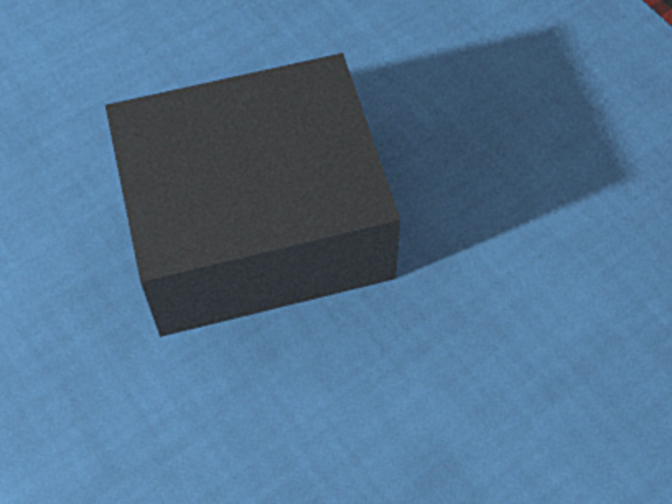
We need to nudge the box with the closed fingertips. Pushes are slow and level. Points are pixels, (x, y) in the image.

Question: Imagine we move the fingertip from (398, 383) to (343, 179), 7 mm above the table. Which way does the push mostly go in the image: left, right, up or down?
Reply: up

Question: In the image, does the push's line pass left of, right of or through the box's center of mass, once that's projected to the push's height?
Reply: Right of it

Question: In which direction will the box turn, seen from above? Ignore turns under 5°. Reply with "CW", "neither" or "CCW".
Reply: CCW
